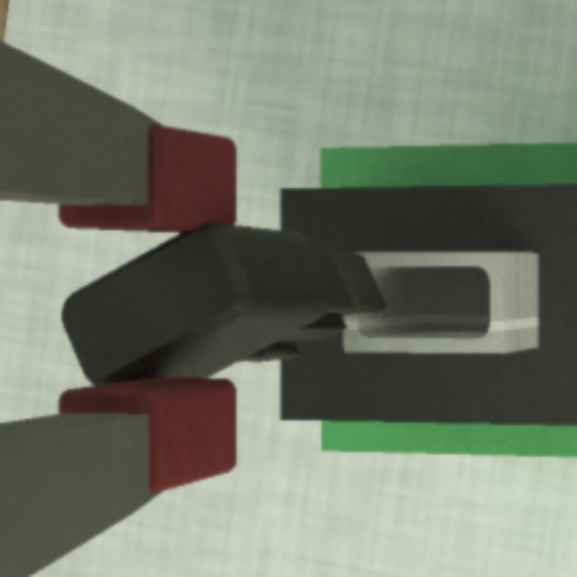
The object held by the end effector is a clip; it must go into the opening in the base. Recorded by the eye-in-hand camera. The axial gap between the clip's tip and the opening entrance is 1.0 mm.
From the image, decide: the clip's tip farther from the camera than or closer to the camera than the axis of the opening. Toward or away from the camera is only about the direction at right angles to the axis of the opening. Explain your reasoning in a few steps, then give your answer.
Leading end at (326, 306), opening at (422, 302)
Gap along the axis ≈ 1.0 mm
Pushed straight in, it lands at (330, 306)
Its miss has a component of 92.8 px farther from the camera
Scale that way ≈ 7.21 px/mm
Offset = 92.8 / 7.21 = 12.9 mm
=> Farther

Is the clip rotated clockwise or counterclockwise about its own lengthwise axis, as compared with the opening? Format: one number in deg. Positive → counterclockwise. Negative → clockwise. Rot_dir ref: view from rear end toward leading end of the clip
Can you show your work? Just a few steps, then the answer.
Across its leading end, its midline runs from (314, 279) to (338, 333)
Matched to the opening, that would run from (326, 276) to (326, 337)
So it's rolled about 27° counterclockwise
=> 27

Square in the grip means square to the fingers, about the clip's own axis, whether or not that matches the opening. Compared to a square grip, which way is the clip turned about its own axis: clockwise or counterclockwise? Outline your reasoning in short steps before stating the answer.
Across its leading end, its midline runs from (314, 279) to (338, 333)
Square in the fingers, that would run from (326, 276) to (326, 337)
So it's rolled about 27° counterclockwise
=> Counterclockwise

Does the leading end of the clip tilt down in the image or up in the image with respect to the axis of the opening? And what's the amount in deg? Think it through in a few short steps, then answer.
Leading end at (326, 306)
30 mm back along its center line: (195, 305)
If it were straight, that would be at (195, 314)
The difference has a component of 9.3 px up in the image
At about 9.24 px/mm, that's 9.3 / 9.24 = 1.0 mm
Its rear end leans asin(1.0 / 30) = 2° that way, so its leading end points down in the image
=> Down, 2 degrees
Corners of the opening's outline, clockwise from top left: (356, 266), (489, 266), (490, 338), (356, 337)
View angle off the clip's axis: 27 degrees
